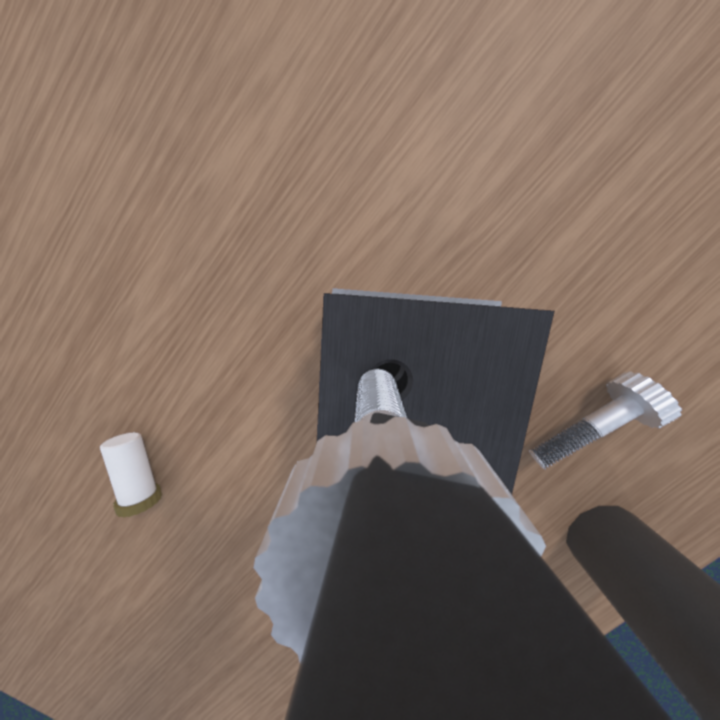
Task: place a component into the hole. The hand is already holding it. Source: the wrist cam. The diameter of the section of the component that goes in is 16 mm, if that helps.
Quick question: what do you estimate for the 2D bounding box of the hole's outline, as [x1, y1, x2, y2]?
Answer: [371, 363, 408, 399]

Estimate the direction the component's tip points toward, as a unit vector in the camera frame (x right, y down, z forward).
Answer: [0.04, -0.23, 0.97]

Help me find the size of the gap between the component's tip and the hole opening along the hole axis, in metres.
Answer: 0.007 m

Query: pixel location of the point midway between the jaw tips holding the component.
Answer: (388, 465)

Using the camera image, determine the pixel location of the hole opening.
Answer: (390, 381)

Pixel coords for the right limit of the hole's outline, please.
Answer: (408, 378)

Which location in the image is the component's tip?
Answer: (376, 386)

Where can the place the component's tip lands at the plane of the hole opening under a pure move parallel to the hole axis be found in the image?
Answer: (376, 381)
